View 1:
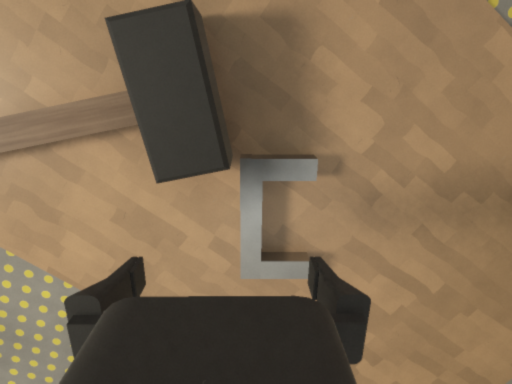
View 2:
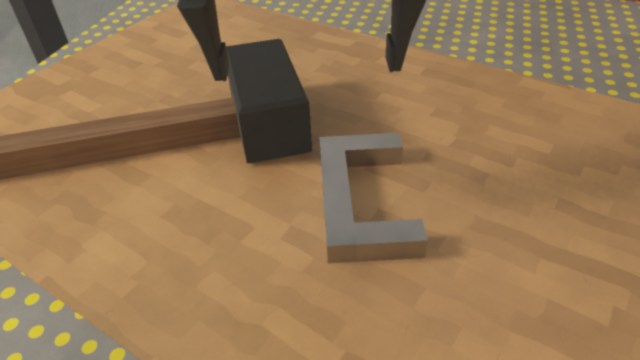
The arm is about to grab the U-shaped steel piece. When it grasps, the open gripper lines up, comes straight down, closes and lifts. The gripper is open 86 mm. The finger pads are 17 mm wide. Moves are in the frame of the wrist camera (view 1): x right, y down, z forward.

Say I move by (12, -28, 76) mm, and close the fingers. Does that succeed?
Yes.
